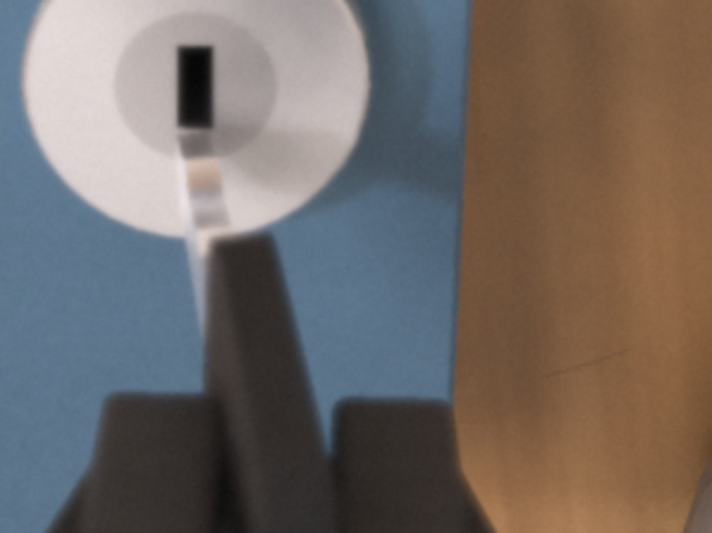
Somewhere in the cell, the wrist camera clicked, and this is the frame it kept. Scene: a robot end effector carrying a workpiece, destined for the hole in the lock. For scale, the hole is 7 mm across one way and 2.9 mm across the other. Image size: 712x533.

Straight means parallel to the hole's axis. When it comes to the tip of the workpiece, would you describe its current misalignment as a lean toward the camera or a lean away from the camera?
Toward
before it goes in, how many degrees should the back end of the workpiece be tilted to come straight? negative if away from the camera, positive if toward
+8°
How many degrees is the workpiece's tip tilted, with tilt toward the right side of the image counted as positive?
-13°
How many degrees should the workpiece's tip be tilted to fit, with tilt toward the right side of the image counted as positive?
13°
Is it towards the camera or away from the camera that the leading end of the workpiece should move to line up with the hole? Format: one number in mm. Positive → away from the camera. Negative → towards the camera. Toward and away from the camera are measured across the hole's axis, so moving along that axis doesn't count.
-4
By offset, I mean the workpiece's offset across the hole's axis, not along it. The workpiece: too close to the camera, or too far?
Too far
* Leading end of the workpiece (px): (192, 144)
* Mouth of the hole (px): (195, 87)
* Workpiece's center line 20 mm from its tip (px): (230, 342)
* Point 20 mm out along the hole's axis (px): (172, 232)
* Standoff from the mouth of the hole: 2 mm
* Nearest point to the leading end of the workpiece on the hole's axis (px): (193, 101)
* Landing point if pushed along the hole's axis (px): (194, 129)
